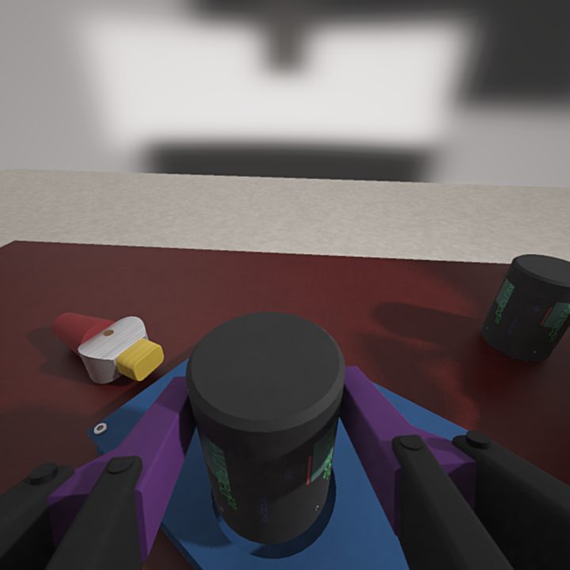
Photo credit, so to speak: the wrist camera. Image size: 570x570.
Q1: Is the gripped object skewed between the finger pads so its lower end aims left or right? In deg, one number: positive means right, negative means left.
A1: 0
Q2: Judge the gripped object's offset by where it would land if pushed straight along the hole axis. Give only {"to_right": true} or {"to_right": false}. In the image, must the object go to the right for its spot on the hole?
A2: {"to_right": true}
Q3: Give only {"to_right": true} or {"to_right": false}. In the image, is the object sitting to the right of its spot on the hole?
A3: {"to_right": false}
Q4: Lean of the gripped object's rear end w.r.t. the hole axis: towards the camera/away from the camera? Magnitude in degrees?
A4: 0°
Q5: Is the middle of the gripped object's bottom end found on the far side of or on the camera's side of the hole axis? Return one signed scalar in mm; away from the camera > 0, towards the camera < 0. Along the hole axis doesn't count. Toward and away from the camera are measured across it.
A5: -5.3
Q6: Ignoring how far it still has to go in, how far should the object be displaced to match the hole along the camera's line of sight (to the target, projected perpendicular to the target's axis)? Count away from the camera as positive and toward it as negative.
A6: +5.3 mm
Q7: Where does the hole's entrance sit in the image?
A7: [274, 479]
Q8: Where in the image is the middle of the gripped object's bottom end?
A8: [271, 475]
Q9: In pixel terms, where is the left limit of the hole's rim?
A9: [212, 480]
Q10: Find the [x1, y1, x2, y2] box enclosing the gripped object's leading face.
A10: [218, 427, 323, 539]
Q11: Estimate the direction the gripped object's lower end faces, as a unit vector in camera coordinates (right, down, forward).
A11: [0.00, 0.86, 0.52]
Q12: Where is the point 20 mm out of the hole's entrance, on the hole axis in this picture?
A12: [274, 456]
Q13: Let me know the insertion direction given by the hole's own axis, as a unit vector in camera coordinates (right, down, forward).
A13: [-0.02, 0.85, 0.52]
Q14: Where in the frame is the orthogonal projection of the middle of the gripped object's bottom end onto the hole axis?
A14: [274, 463]
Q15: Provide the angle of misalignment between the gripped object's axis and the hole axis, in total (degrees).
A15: 1°
